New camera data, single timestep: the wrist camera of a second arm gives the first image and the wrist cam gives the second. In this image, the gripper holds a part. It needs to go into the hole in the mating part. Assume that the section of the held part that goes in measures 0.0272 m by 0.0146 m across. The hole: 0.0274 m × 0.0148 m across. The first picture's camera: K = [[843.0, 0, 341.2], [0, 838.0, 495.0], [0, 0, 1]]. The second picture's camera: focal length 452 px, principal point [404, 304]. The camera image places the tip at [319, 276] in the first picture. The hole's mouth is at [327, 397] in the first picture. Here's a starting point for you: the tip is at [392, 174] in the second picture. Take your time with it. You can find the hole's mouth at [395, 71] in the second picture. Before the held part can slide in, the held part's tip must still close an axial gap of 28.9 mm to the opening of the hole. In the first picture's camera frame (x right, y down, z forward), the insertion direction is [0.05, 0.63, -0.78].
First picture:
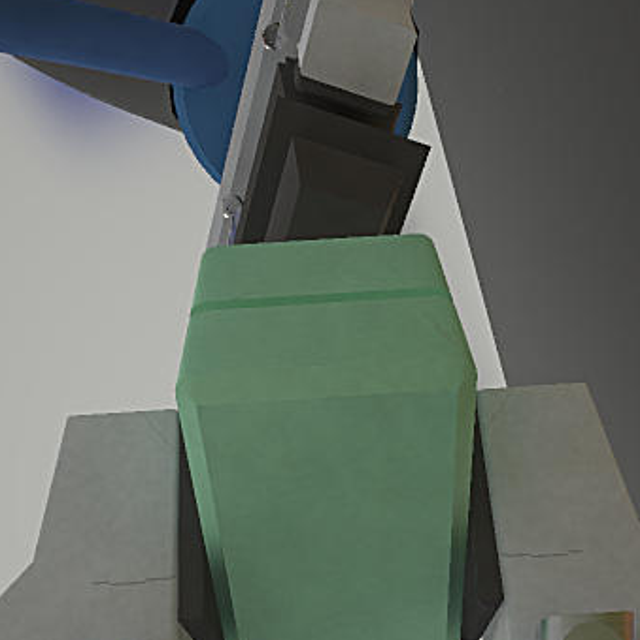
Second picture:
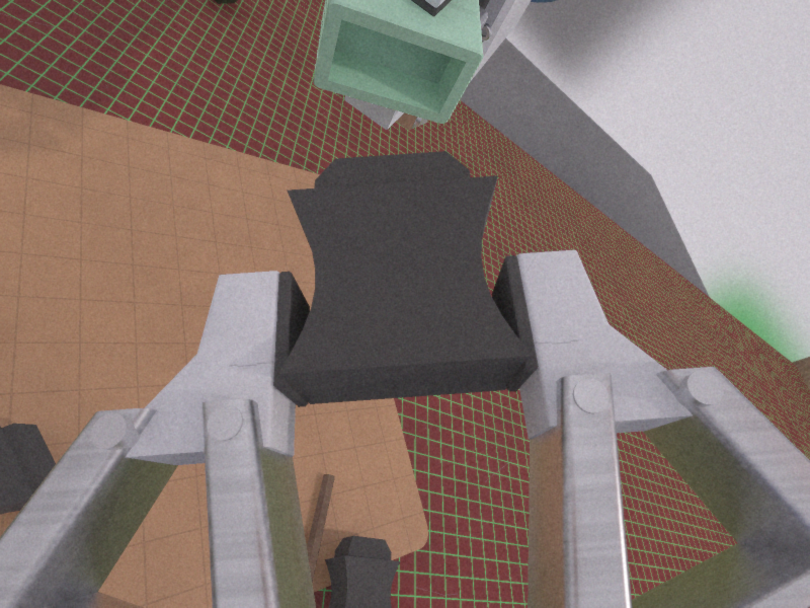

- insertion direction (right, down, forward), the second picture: [0.01, -0.91, 0.42]
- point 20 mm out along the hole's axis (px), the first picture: [321, 308]
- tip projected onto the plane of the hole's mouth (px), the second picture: [395, 71]
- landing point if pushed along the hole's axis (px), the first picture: [327, 397]
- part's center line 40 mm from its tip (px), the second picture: [406, 374]
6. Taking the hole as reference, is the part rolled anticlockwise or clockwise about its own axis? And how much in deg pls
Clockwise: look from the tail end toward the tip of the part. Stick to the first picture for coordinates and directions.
anticlockwise, 21°
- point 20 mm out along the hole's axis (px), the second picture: [393, 139]
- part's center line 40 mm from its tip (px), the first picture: [310, 194]
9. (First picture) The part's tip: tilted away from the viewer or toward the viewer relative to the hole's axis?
toward
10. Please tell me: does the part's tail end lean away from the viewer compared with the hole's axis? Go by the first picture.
yes
